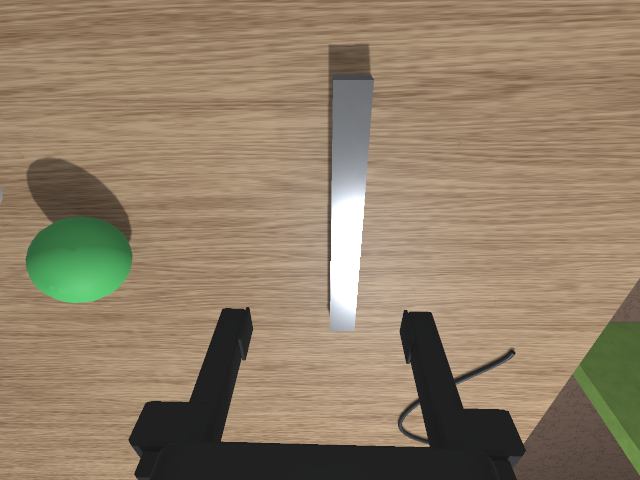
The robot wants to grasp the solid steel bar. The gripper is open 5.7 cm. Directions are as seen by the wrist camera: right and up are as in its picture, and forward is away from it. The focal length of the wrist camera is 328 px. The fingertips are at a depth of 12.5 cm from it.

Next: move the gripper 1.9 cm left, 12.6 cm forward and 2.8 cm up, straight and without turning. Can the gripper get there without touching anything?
Yes.

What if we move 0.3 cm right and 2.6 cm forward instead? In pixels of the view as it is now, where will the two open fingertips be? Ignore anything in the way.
(270, 304) and (394, 306)

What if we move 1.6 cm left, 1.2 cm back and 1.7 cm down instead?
(197, 374) and (362, 377)
